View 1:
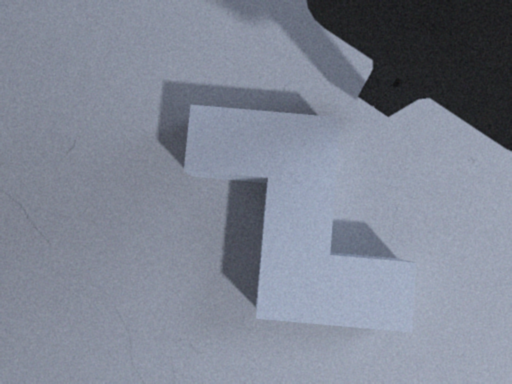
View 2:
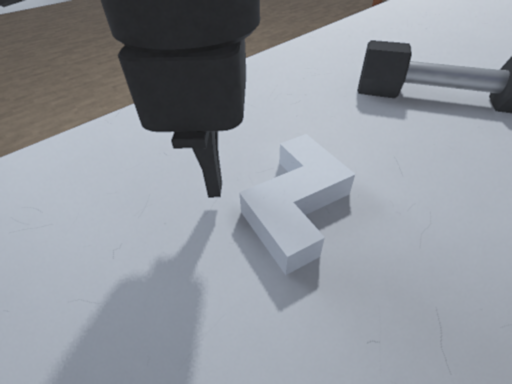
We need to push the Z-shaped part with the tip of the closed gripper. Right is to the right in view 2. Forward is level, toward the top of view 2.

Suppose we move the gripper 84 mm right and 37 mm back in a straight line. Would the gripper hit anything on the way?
Yes.
